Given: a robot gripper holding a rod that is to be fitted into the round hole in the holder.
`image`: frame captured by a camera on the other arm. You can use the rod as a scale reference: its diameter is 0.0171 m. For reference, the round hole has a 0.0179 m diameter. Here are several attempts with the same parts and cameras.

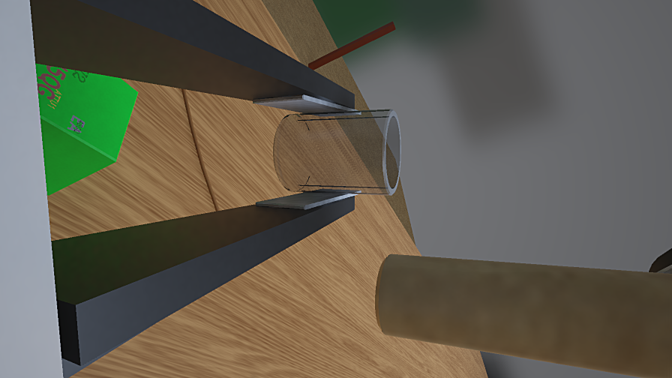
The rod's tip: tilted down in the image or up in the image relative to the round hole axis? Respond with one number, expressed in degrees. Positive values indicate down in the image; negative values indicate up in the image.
2

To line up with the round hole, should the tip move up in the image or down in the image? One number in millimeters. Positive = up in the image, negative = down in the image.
32.6

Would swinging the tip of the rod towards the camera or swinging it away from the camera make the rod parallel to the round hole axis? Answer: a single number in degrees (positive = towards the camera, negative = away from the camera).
3

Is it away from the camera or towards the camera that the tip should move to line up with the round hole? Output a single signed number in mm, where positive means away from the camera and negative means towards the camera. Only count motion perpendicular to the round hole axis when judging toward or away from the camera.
7.4
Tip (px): (385, 292)

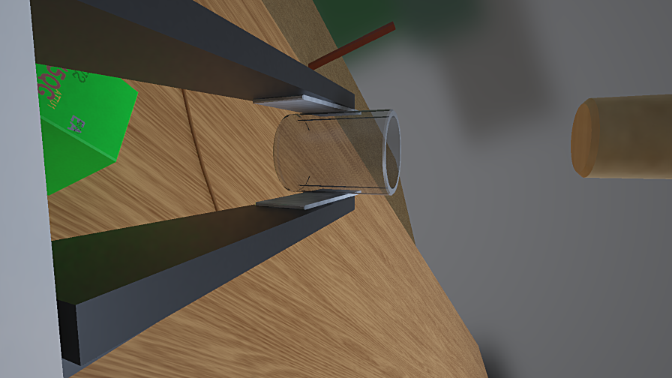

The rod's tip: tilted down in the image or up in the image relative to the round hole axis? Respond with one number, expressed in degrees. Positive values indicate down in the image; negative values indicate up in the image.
0

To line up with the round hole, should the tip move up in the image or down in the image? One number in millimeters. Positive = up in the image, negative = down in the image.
-2.8

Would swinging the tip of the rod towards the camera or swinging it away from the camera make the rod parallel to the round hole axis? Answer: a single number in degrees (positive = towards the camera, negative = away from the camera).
0

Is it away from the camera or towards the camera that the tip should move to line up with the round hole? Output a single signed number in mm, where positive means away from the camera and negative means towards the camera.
-4.6
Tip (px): (580, 138)

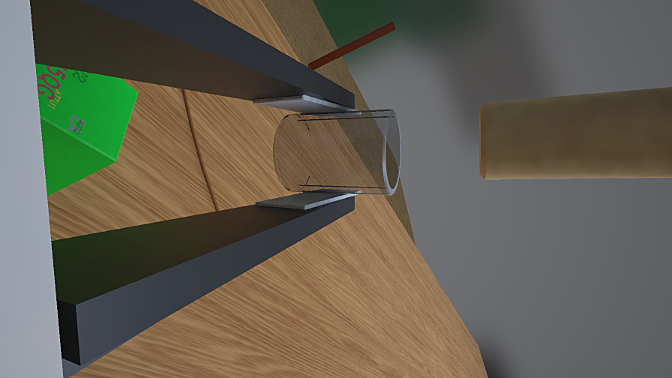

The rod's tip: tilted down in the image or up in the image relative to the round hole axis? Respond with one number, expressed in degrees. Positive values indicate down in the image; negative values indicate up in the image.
2

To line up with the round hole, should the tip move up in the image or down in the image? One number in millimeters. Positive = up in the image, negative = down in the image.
-2.4

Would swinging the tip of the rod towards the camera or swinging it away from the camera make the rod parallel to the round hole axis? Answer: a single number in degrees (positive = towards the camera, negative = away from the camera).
0

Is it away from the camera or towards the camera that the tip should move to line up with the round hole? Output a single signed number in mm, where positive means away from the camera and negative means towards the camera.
0.7
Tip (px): (479, 141)
